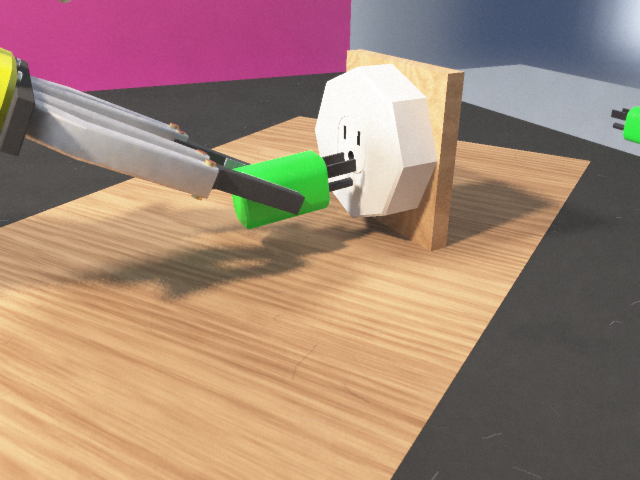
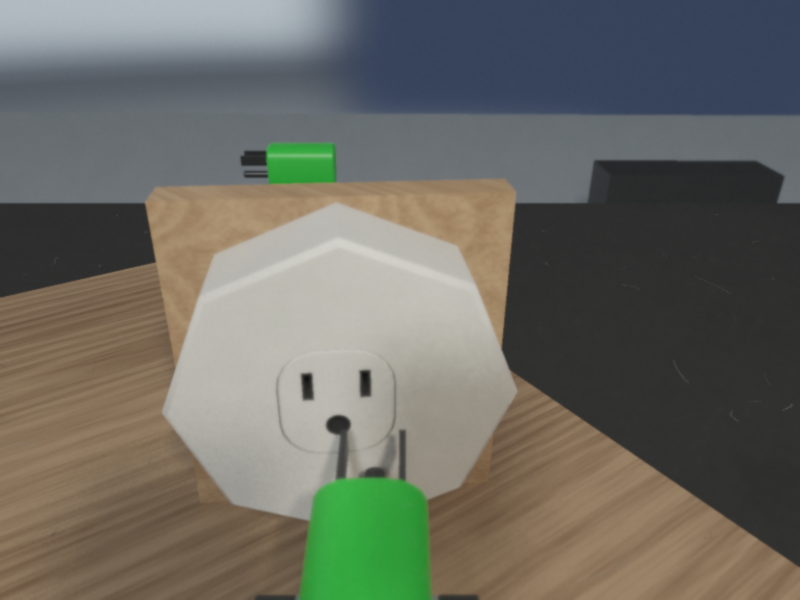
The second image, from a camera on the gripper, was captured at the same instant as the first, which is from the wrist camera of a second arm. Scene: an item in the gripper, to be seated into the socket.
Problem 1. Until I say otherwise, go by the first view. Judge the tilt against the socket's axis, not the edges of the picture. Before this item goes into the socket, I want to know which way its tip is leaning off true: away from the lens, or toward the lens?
Toward the lens
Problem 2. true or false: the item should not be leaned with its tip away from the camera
false
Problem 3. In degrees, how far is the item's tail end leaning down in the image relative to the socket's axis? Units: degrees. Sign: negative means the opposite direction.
4
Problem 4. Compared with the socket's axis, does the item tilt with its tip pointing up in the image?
Yes
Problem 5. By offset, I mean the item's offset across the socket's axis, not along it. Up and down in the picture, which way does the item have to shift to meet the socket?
Up
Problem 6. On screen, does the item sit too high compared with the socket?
No
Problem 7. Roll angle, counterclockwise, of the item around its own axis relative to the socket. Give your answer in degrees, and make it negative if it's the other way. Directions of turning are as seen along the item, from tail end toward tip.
1
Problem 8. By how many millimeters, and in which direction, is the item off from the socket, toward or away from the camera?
3 mm toward the camera
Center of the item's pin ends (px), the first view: (350, 170)
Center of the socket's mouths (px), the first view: (351, 145)
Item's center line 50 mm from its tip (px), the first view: (259, 194)
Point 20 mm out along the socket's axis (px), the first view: (318, 150)
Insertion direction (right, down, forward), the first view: [0.86, -0.21, 0.47]
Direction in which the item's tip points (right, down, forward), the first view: [0.90, -0.27, 0.34]
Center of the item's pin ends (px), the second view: (374, 454)
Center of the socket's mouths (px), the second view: (337, 404)
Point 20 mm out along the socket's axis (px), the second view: (339, 466)
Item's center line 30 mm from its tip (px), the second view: (368, 577)
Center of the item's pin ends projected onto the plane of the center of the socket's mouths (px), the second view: (372, 439)
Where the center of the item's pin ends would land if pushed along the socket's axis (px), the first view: (359, 169)
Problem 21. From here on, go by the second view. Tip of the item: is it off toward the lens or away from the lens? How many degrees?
Toward the lens, 6°
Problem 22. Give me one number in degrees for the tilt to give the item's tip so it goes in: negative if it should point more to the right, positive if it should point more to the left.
+6°
